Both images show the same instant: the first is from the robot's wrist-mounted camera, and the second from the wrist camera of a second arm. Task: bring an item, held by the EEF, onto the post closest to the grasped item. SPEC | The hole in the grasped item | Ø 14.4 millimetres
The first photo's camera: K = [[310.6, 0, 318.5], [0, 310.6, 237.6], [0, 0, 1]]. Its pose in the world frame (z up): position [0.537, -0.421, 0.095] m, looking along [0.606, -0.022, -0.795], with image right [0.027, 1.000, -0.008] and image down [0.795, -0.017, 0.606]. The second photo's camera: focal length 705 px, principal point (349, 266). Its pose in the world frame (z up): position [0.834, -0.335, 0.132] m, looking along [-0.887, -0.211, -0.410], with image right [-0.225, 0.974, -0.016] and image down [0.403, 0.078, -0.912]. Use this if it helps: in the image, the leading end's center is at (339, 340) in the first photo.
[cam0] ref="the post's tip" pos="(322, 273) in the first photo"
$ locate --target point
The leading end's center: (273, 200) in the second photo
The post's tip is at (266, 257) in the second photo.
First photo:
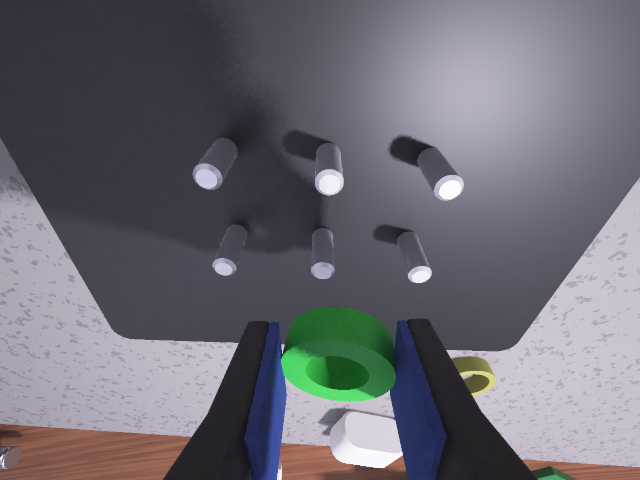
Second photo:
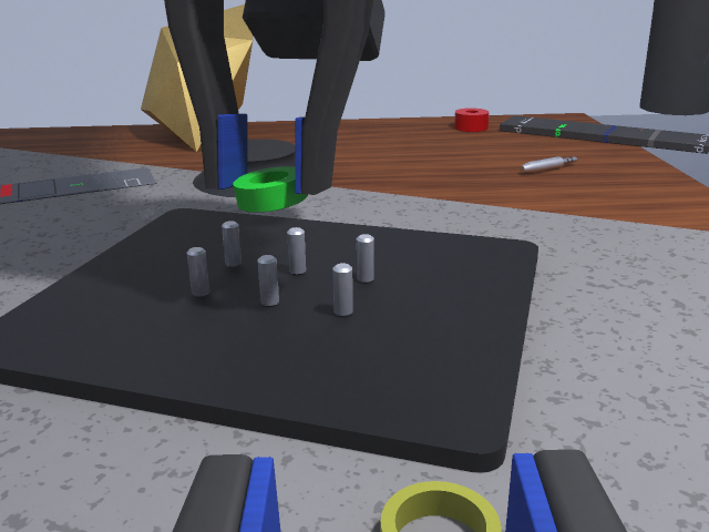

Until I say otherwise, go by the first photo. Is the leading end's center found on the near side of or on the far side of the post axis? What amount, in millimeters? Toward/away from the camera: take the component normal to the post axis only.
0.6 mm to the far side
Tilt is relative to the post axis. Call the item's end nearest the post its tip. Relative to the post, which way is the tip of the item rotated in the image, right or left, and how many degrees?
Right, 7.3 degrees
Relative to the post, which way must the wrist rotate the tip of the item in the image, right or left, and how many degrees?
Left, 7.3 degrees
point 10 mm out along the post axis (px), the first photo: (322, 298)
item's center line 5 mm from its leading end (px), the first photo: (338, 358)
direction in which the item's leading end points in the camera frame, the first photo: [0.13, -0.61, 0.78]
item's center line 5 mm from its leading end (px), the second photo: (270, 187)
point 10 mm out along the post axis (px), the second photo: (265, 232)
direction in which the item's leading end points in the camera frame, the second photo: [0.14, 0.91, 0.39]
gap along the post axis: 23.3 mm
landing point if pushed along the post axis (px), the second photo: (276, 259)
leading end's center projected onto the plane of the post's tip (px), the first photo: (336, 274)
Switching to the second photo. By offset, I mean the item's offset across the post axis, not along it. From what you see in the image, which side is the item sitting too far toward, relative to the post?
The right
